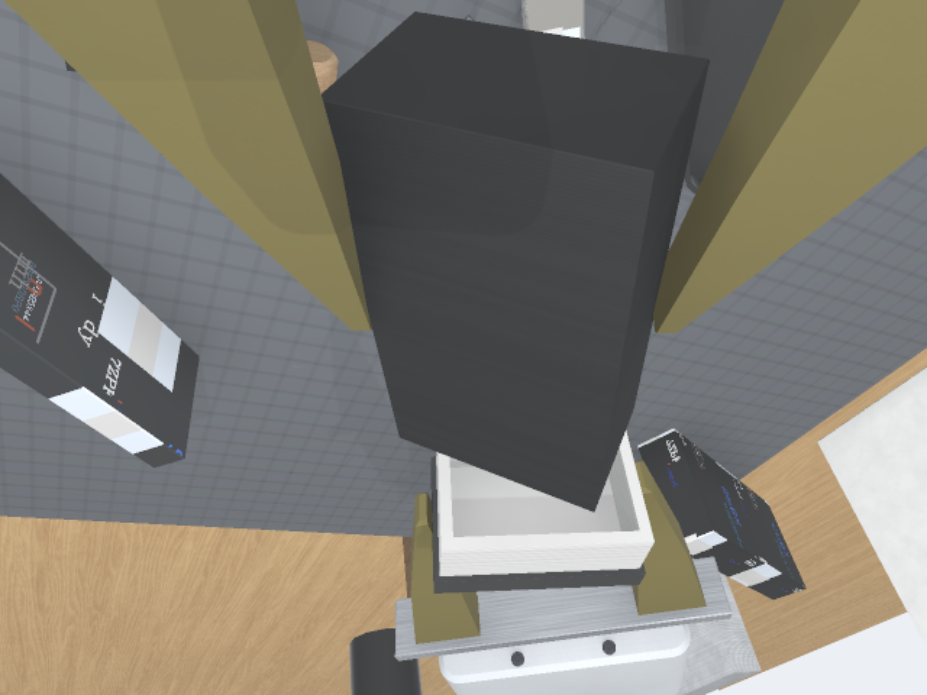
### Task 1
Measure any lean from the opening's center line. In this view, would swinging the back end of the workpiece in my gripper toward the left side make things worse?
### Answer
Yes
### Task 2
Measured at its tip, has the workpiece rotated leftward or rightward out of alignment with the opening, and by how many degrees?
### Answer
Rightward, 5.9°
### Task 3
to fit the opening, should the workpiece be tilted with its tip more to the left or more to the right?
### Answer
left
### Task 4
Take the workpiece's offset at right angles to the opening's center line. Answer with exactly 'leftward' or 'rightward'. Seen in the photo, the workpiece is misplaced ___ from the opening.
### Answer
leftward
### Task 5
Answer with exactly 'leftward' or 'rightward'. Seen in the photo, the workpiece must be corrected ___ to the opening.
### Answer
rightward
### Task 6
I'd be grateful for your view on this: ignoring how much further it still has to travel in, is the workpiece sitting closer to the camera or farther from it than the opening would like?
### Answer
closer
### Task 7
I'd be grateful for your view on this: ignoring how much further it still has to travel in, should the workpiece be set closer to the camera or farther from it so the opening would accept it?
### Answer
farther
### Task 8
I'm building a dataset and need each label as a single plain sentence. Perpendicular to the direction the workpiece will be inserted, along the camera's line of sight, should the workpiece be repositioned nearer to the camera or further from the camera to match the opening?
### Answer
It should be repositioned further from the camera.
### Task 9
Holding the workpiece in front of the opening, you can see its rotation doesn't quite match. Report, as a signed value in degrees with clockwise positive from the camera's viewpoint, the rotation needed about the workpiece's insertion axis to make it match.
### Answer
-28.8 degrees
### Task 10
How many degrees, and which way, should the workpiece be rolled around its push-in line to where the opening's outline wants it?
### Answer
28.8° counterclockwise.
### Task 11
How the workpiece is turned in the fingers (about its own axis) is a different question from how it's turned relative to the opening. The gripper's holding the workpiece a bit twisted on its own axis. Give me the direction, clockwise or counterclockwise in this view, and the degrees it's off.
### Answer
Clockwise, 24.3°
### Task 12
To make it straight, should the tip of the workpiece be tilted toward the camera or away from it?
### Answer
The tip should be tilted 2.9° toward the camera.
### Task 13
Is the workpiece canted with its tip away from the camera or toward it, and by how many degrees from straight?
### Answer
Tip away from the camera, 2.9°
